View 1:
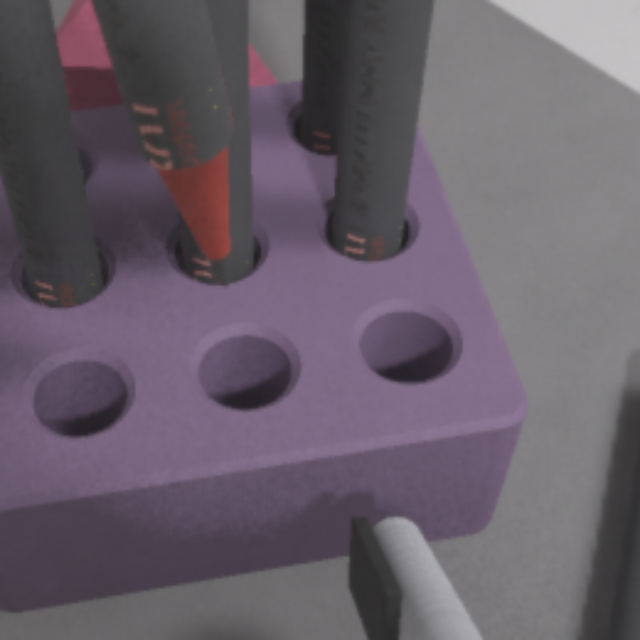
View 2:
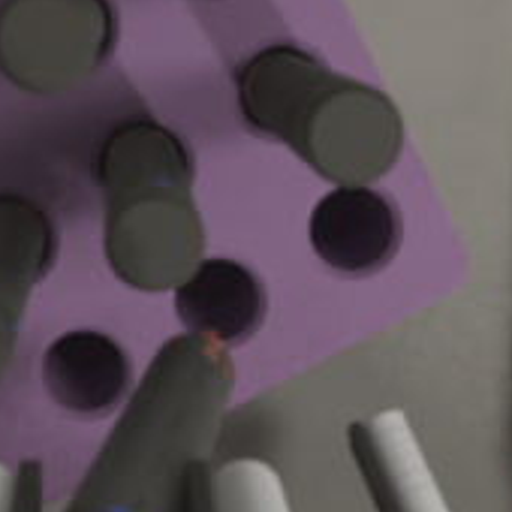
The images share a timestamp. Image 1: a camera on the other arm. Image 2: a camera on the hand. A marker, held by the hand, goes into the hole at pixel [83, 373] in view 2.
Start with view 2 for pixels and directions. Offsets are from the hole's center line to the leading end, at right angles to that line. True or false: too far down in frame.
False

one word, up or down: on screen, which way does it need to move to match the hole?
down

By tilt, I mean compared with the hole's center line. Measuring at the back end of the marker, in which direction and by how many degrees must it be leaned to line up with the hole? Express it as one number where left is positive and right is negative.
-9°

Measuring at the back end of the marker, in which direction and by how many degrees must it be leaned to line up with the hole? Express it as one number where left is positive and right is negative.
-9°

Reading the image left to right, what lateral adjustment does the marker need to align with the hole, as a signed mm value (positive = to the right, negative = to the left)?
-20.4 mm
